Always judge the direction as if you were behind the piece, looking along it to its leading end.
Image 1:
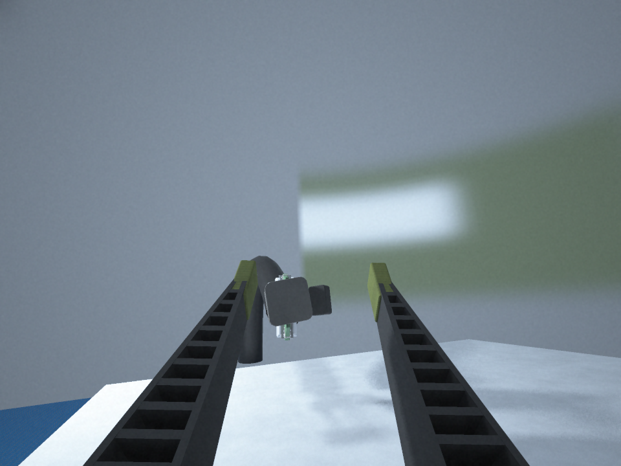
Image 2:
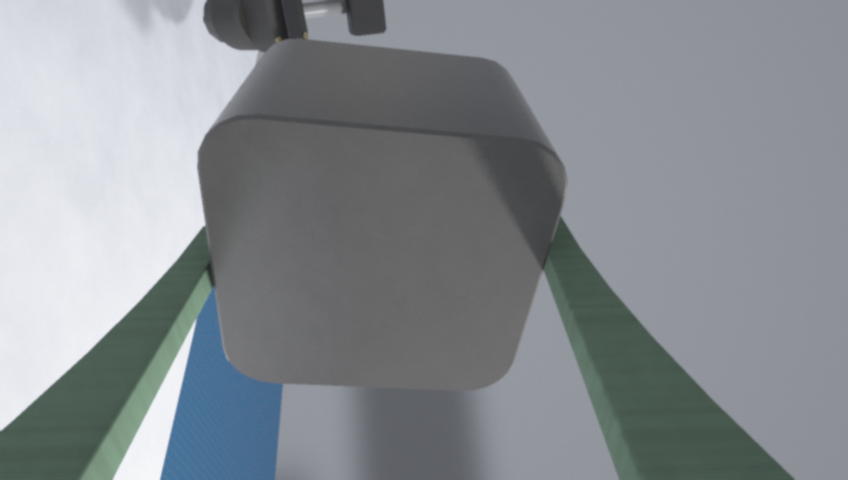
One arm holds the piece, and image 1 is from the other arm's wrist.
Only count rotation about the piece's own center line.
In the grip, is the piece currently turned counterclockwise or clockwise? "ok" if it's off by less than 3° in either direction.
clockwise
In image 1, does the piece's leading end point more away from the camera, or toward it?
toward
